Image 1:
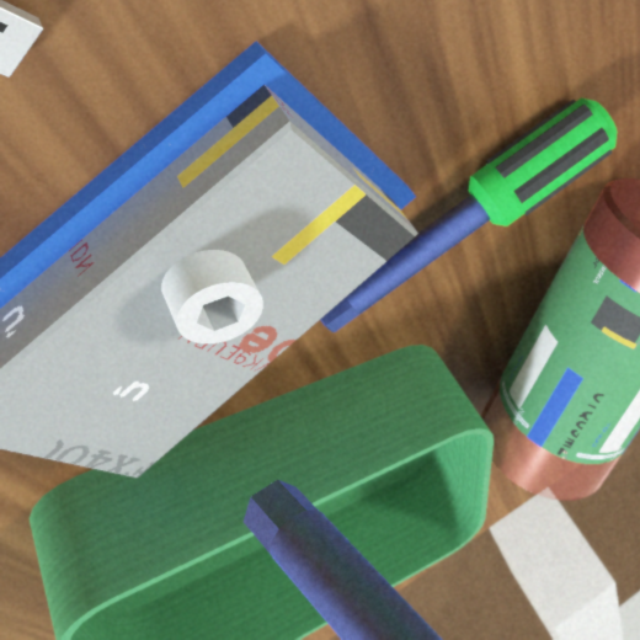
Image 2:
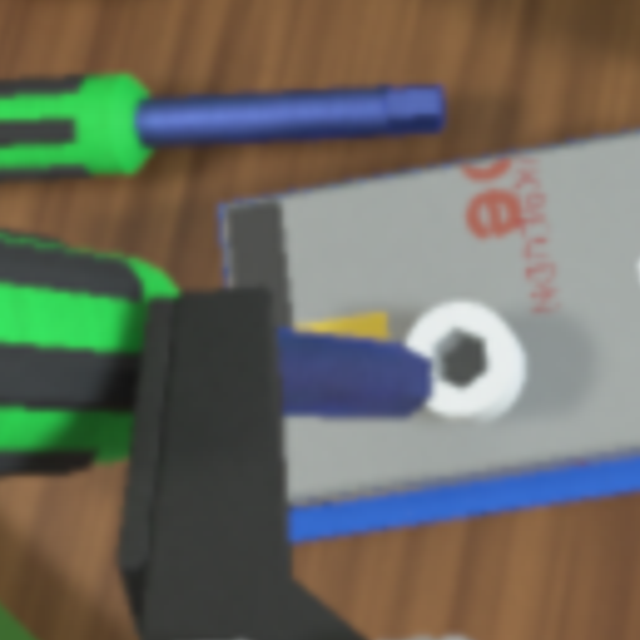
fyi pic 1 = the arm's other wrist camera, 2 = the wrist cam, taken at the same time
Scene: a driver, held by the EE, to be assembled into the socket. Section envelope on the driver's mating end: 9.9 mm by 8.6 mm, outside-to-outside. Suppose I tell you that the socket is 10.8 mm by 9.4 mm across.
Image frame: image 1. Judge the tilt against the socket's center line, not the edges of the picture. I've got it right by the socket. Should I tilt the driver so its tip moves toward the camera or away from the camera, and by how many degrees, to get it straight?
Tip toward the camera, 11°

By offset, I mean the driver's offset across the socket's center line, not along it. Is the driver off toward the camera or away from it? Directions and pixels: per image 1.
toward

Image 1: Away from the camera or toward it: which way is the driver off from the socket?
toward

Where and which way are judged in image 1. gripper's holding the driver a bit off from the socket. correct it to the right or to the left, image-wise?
to the right

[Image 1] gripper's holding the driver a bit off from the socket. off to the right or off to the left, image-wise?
to the left

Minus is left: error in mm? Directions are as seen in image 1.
-6 mm

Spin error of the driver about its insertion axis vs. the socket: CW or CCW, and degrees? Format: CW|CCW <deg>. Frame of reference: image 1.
CW 4

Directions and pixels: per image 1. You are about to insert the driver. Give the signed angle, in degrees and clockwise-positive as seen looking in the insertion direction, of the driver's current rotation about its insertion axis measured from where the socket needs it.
+4°

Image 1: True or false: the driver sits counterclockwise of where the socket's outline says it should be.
False.

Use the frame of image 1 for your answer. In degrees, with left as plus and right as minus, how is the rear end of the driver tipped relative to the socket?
-12°

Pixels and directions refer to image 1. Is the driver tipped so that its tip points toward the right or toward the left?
Its tip points toward the left.

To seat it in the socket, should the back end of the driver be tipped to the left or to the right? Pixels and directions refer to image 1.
left
